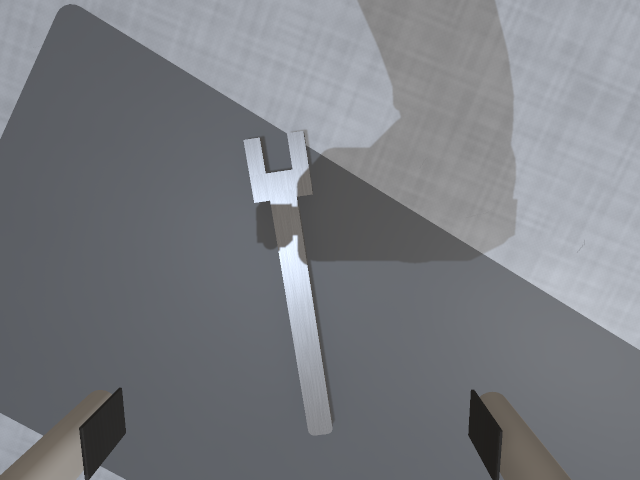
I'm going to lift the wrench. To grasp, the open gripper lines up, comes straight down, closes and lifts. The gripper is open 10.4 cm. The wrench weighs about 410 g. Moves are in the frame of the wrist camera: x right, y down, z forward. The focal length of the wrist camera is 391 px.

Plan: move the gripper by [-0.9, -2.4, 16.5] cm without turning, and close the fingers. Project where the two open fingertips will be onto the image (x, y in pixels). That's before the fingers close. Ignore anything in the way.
[225, 278] and [368, 278]

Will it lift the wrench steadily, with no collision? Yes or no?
Yes

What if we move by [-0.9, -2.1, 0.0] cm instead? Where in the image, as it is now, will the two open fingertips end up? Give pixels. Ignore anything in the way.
[95, 339] and [440, 340]

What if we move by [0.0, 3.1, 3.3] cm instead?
[166, 454] and [436, 456]
